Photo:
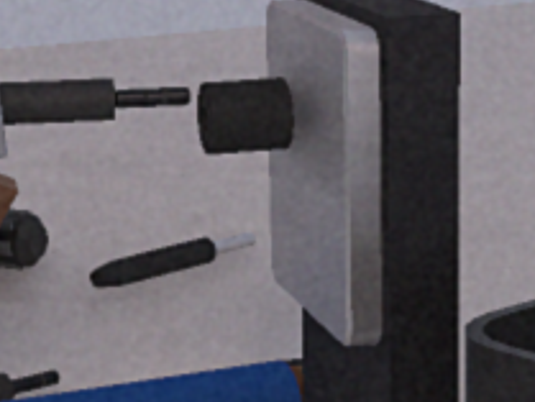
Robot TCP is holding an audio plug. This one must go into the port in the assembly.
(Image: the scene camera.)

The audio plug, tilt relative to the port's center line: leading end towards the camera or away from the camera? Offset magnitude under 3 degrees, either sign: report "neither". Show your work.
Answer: If it were straight, the audio plug would be seen about 78° from end-on
It's seen about 84° from end-on
Its back end leans 84 - 78 = 6° away from the camera, so its leading end points towards the camera
So: towards
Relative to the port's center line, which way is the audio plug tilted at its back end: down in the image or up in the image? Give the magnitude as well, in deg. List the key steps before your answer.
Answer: Leading end at (189, 95)
30 mm back along its center line: (27, 102)
If it were straight, that would be at (28, 107)
The difference has a component of 4.8 px up in the image
At about 5.5 px/mm, that's 4.8 / 5.5 = 0.9 mm
Its back end leans asin(0.9 / 30) = 2° that way, so its leading end points down in the image
So: up, 2 degrees
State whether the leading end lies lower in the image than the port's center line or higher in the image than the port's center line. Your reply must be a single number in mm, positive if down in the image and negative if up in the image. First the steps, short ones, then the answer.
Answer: Leading end at (189, 95), port at (205, 119)
Gap along the axis ≈ 1.9 mm
Pushed straight in, it lands at (199, 95)
Its miss has a component of 24.1 px up in the image
Scale that way ≈ 5.46 px/mm
Offset = 24.1 / 5.46 = 4.4 mm
So: -4.4
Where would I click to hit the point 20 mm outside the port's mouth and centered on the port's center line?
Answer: (97, 126)
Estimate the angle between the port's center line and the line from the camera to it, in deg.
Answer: 77 degrees
